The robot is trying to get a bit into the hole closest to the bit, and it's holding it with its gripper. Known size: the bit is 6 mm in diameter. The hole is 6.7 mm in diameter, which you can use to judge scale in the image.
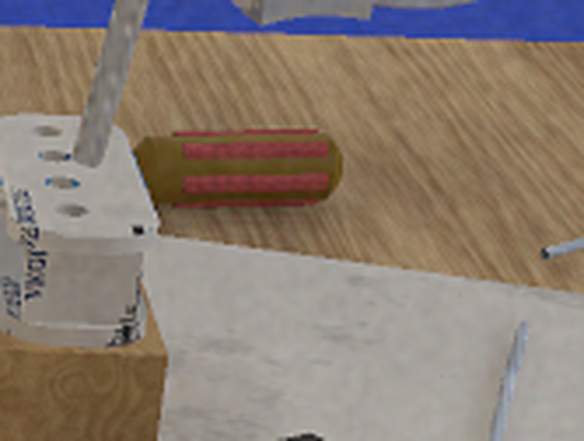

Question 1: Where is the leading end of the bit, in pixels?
[85, 163]
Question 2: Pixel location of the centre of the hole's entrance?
[71, 210]
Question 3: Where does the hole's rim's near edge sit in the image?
[70, 216]
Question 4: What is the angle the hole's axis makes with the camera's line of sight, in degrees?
71°
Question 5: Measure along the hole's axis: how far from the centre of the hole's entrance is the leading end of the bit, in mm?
8.9 mm
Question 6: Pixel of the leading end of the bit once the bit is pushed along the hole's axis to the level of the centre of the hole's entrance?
[80, 207]
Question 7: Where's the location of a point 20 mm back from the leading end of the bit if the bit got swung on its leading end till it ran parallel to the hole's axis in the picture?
[97, 61]
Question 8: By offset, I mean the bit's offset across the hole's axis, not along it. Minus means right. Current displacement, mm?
-1.7 mm
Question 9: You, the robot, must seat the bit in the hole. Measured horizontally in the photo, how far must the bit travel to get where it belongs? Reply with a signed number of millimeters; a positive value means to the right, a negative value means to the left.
-1.7 mm
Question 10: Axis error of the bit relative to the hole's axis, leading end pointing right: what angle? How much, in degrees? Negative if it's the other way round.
-9
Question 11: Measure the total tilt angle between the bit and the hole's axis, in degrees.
11°
